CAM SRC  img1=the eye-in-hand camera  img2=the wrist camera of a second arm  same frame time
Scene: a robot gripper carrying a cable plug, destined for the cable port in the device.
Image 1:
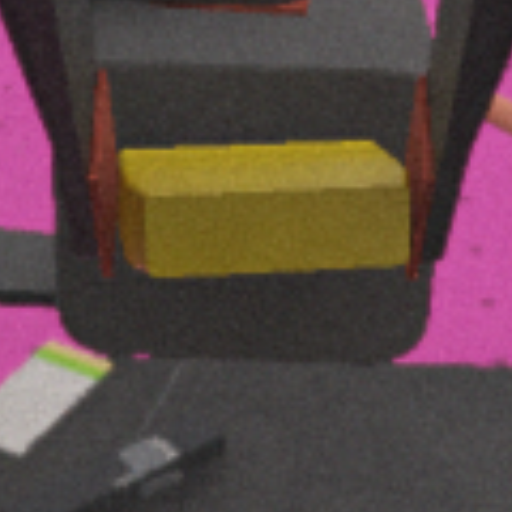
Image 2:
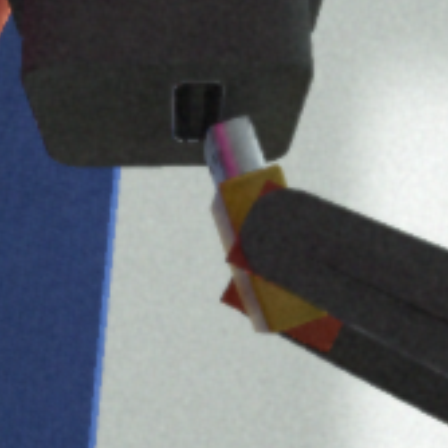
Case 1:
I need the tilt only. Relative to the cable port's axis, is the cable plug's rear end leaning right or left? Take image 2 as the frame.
right
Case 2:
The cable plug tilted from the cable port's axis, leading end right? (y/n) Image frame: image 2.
no
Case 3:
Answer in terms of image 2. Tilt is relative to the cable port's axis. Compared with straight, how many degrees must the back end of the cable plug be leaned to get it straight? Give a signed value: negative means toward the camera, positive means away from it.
-10°
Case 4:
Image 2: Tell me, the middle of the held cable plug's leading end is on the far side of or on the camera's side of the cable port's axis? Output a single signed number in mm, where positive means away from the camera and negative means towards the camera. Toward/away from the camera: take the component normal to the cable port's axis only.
3
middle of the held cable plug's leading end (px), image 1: (237, 170)
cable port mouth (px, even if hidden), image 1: (214, 189)
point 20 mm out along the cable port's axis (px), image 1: (207, 286)
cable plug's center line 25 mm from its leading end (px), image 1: (274, 223)
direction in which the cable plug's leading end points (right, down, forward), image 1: [-0.13, -0.20, 0.97]
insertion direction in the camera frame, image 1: [0.02, -0.47, 0.88]
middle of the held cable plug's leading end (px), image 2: (224, 134)
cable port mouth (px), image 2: (197, 113)
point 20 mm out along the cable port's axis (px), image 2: (201, 253)
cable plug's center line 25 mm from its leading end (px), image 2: (281, 303)
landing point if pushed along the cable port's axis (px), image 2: (223, 118)
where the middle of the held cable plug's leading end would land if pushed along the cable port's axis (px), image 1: (237, 160)
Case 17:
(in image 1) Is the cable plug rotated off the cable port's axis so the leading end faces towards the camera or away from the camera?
away
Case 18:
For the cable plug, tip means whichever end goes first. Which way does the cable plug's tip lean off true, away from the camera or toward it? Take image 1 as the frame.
Away
